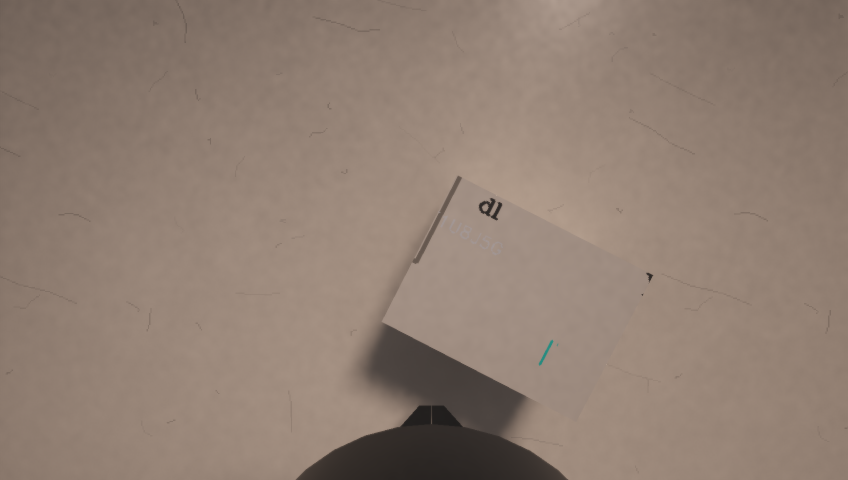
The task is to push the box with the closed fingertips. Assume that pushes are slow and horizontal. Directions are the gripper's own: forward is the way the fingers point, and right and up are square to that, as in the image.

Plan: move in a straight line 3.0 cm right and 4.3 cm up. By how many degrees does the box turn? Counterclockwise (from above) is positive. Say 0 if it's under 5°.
29

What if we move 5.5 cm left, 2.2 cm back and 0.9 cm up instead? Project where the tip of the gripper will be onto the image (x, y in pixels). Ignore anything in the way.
[259, 417]

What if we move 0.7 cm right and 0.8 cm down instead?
[449, 435]
